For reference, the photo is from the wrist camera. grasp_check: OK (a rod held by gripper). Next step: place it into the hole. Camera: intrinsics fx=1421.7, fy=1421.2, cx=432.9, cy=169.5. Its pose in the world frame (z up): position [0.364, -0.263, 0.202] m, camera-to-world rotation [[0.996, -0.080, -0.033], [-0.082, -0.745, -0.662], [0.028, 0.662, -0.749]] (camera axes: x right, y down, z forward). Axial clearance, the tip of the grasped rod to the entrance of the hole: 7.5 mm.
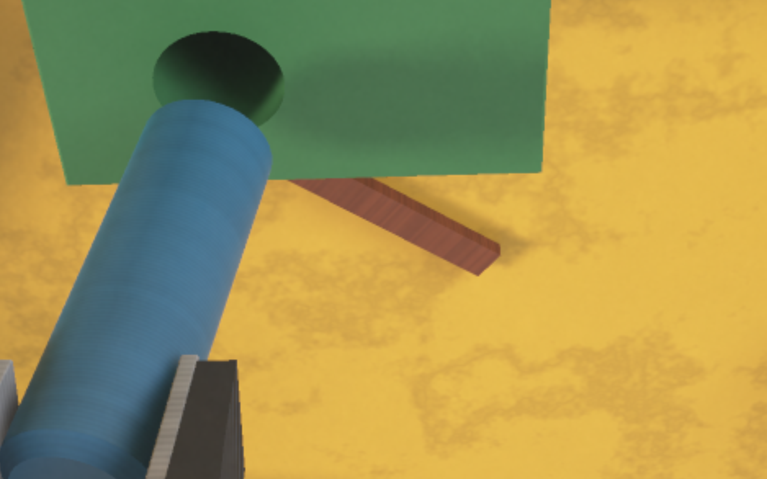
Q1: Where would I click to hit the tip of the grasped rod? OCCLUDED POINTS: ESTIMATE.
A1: (211, 141)

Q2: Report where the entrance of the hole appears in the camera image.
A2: (219, 84)

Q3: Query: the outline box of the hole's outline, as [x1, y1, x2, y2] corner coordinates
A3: [152, 31, 284, 134]

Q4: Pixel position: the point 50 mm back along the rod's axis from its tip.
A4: (95, 436)

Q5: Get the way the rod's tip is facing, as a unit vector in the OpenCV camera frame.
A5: [0.14, -0.66, 0.74]

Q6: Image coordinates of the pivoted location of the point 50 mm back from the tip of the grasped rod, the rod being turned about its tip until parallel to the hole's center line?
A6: (170, 437)

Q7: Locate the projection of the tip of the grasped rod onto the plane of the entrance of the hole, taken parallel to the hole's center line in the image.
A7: (216, 106)

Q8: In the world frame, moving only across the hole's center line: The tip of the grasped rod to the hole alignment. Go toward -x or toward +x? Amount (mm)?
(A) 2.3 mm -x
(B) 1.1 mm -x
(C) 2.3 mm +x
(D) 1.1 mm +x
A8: D

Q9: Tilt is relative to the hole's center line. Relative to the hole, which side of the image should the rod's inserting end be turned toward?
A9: Left

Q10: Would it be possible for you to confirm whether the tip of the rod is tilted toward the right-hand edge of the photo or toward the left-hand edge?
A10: It is tilted toward the right-hand edge.

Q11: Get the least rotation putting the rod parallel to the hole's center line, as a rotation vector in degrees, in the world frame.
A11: [0, 10, 0]

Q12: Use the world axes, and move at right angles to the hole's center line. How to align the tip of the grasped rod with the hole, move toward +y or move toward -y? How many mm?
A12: +y, 3.8 mm

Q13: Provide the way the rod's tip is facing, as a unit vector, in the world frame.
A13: [0.17, -0.01, -0.99]

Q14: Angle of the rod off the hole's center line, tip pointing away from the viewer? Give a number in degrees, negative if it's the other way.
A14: -2

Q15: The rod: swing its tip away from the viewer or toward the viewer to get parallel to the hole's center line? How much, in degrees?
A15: away, 2°

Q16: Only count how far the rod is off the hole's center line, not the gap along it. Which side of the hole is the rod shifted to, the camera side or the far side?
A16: The far side, 3.9 mm.

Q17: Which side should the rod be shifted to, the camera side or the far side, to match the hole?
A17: The camera side, 3.9 mm.

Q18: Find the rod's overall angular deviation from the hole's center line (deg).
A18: 10°
